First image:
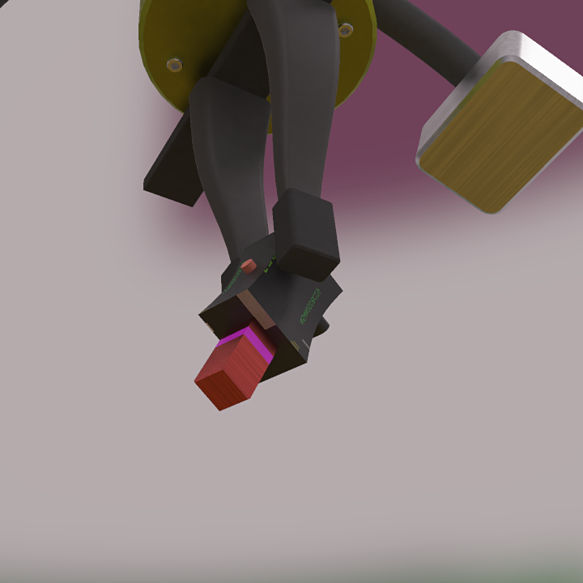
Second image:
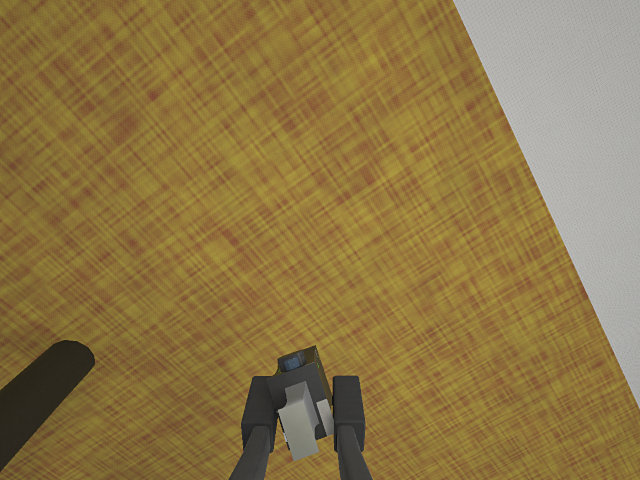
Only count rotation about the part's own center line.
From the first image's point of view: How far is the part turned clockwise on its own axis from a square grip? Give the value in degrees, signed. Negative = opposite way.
+19
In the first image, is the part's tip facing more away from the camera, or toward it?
Toward
